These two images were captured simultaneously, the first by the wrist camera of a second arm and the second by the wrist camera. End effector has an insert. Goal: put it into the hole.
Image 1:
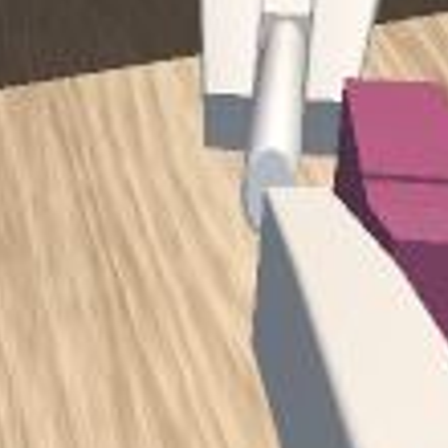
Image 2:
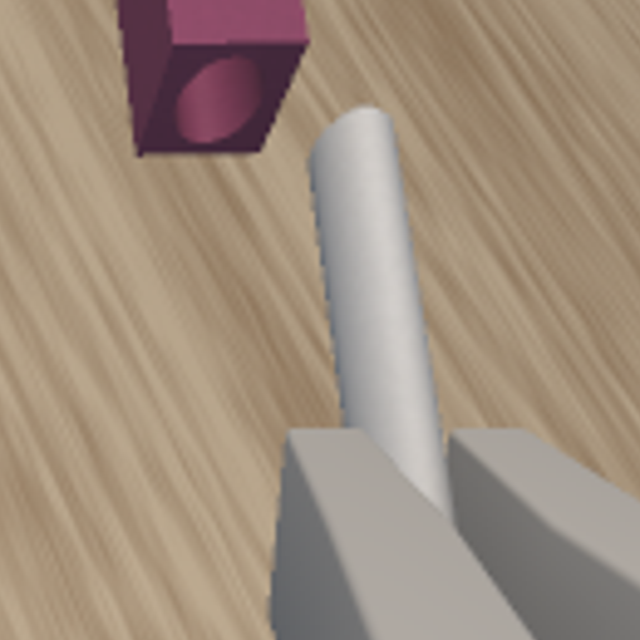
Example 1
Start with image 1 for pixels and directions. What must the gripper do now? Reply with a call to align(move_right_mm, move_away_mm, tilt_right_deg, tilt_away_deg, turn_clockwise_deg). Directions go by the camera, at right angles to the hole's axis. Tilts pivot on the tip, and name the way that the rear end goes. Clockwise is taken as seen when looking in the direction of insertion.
align(10.5, -2.6, -2, 1, 0)
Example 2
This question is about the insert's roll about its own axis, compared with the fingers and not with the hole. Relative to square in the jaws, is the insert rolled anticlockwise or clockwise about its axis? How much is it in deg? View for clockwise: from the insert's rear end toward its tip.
0°
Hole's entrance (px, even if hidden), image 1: [386, 149]
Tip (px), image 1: [269, 191]
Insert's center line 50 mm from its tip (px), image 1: [282, 60]
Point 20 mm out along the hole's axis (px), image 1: [373, 95]
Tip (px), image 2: [349, 141]
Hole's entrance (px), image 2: [219, 101]
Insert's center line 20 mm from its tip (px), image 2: [388, 407]
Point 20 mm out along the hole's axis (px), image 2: [259, 377]
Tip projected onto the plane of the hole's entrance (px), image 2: [348, 137]
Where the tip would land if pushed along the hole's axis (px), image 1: [269, 191]
